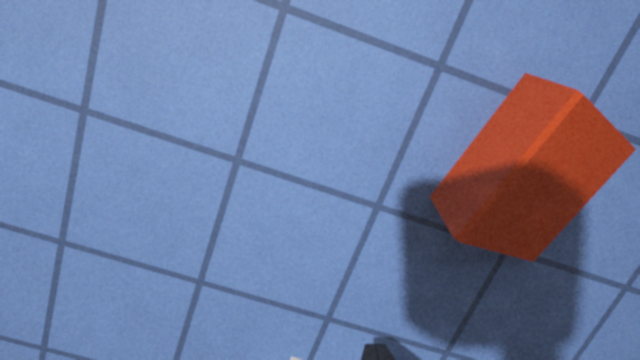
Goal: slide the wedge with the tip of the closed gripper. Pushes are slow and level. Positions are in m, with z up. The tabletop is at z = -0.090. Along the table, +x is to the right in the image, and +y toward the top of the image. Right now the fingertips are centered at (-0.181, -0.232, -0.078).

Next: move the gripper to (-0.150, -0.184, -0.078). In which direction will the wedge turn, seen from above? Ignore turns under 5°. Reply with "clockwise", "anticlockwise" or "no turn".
no turn
